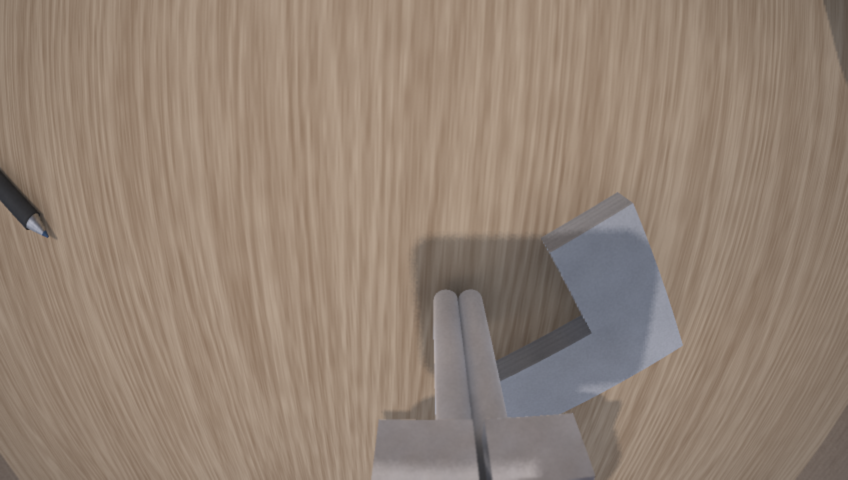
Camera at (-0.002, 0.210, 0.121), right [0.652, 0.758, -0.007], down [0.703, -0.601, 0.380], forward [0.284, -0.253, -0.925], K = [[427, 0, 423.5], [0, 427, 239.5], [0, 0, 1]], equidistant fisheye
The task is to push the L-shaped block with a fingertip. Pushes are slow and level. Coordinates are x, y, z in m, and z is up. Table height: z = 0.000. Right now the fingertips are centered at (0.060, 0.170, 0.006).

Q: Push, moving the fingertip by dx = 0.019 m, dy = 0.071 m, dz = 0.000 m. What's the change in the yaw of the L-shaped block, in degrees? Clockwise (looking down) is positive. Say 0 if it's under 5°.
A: 47

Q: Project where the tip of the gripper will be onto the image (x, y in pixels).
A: (664, 221)

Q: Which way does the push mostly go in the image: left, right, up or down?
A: right
